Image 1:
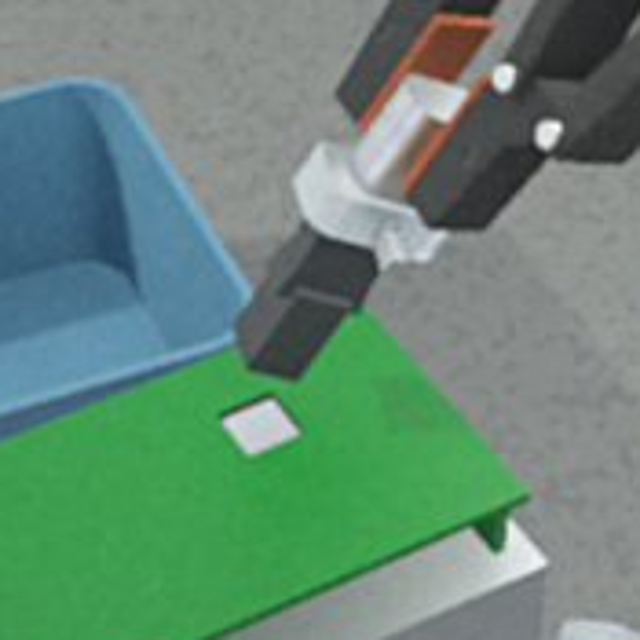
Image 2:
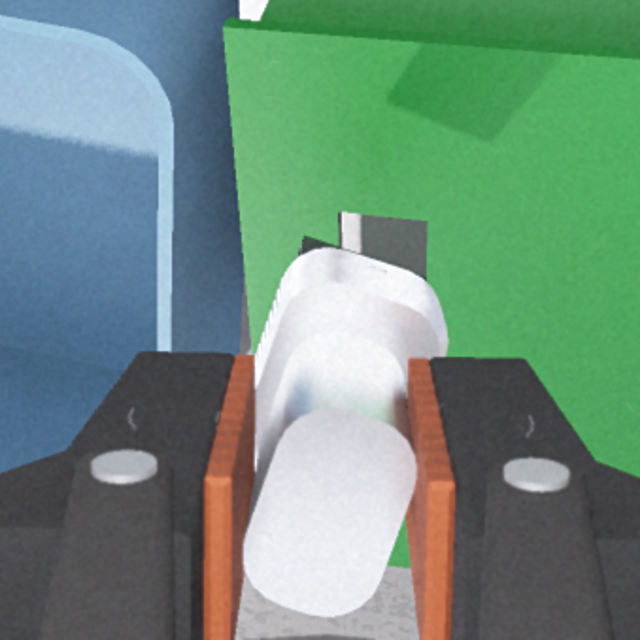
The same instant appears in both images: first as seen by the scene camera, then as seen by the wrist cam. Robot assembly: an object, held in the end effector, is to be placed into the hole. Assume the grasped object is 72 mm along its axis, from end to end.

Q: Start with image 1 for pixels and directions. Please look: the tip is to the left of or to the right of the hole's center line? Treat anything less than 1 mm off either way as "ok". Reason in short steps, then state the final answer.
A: Tip at (263, 355), hole at (260, 422)
Gap along the axis ≈ 13.5 mm
Pushed straight in, it lands at (263, 401)
Its miss has a component of 2.9 px to the right
Scale that way ≈ 4.84 px/mm
Offset = 2.9 / 4.84 = 0.6 mm
So: ok
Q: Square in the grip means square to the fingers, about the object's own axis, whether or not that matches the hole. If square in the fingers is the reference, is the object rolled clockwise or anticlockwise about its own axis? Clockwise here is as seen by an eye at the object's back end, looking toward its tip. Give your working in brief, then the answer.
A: Across its tip, its midline runs from (238, 349) to (288, 361)
Square in the fingers, that would run from (241, 356) to (285, 355)
So it's rolled about 18° clockwise
So: clockwise
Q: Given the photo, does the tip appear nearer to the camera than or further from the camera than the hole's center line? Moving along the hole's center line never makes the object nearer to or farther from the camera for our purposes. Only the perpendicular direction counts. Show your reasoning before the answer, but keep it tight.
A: Image 1: tip at (263, 355), hole at (260, 422)
Image 2: tip at (332, 290), hole at (382, 250)
Let g be the gap along the axis, d the offset away from image 1's camera, and s the offset to the right in image 1
s ≈ 0.6 mm
In image 1 it looks 13.6 mm out along the axis: 0.69 g + 0.72 d = 13.6
In image 2 it looks 7.1 mm out along the axis: 0.67 g - 0.25 d - 0.7 s = 7.1
Solving: g = 13.5 mm, d = 6.0 mm
So: further
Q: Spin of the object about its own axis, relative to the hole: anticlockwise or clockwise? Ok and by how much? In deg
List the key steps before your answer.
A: Across its tip, its midline runs from (238, 349) to (288, 361)
Matched to the hole, that would run from (241, 355) to (285, 355)
So it's rolled about 18° clockwise
So: 18° clockwise
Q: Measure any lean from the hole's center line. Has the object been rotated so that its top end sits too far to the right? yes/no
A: yes
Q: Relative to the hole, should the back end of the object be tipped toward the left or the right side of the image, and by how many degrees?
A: Toward the left side, 29 degrees
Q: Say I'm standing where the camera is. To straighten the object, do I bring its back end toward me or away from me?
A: Toward
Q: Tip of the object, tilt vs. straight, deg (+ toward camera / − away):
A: 5°
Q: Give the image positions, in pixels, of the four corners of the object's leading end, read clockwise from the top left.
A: (232, 328), (282, 340), (295, 383), (244, 370)
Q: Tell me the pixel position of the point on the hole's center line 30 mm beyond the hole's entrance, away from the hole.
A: (260, 317)
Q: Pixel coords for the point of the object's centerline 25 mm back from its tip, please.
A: (324, 271)
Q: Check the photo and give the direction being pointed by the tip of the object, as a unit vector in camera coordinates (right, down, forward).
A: [-0.45, 0.73, 0.51]
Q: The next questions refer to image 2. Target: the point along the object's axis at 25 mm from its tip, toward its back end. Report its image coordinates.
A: (332, 345)
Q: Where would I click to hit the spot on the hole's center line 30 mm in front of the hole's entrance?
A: (345, 399)
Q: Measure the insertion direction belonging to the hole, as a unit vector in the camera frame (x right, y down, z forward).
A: [0.20, -0.58, 0.79]
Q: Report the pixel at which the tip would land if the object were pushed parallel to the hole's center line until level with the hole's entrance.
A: (350, 229)
